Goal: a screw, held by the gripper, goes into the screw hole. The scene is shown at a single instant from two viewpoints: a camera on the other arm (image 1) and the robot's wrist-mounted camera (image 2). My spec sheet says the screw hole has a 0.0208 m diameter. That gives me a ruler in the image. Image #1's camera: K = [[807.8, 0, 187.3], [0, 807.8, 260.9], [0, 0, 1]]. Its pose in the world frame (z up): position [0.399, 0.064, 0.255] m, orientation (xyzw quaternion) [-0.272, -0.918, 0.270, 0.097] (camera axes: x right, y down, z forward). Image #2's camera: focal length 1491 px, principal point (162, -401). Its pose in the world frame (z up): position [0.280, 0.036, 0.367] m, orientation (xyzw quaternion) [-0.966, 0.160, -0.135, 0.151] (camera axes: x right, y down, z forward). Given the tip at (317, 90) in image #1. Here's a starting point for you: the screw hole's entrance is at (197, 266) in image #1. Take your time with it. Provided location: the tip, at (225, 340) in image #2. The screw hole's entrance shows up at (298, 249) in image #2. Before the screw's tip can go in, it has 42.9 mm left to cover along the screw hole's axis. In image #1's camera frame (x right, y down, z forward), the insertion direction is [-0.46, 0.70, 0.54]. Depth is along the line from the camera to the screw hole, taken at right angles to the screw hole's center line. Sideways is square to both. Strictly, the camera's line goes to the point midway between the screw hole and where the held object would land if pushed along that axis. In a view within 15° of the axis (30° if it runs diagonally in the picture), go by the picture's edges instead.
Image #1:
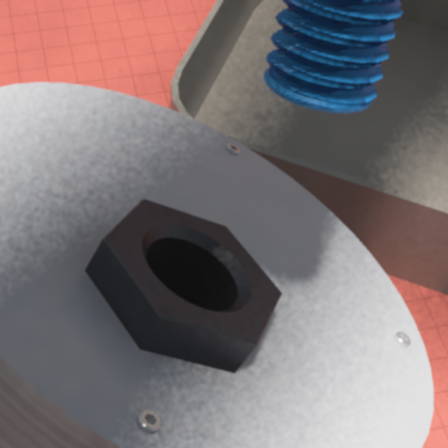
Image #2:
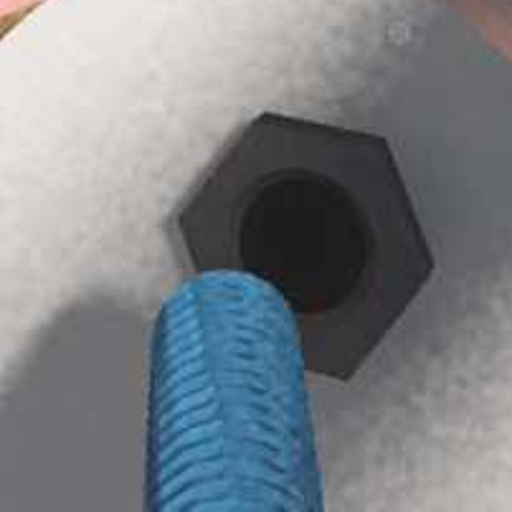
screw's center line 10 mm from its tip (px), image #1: (332, 34)
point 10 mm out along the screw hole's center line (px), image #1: (221, 230)
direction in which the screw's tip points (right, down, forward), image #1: [-0.17, 0.82, 0.55]
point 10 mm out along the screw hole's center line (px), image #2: (285, 266)
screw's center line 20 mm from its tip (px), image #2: (228, 424)
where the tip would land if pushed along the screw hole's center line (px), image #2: (293, 253)
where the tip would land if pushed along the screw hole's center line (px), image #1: (200, 264)
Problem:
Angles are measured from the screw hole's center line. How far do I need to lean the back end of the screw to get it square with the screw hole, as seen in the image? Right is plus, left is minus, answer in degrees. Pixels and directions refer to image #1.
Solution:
18.0°
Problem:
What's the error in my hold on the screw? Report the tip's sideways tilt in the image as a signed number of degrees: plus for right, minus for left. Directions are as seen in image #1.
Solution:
18.0°
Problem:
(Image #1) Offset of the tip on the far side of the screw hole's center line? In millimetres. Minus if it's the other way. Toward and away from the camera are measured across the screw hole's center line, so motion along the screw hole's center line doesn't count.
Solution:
1.0
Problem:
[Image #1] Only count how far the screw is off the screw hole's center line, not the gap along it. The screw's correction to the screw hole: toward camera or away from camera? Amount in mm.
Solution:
Toward camera, 1.0 mm.
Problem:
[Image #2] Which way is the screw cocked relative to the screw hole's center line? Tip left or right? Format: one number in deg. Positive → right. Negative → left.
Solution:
-15.8
